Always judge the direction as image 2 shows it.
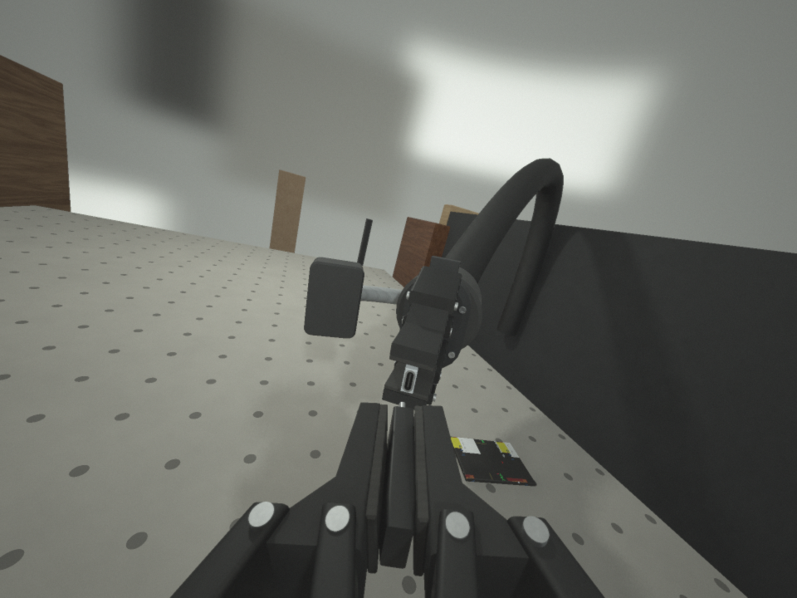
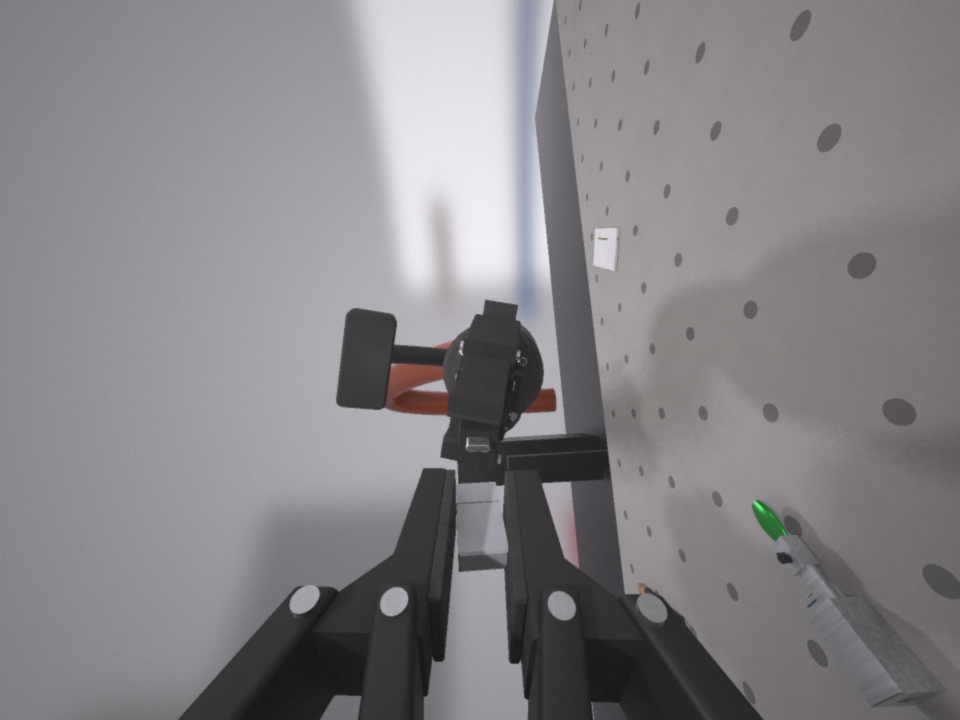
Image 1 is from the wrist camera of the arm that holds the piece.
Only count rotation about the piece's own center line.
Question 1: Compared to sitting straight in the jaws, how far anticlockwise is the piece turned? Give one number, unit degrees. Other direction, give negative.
+7
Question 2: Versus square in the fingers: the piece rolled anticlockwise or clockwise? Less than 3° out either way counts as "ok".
Anticlockwise
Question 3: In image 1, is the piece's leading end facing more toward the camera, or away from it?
Away
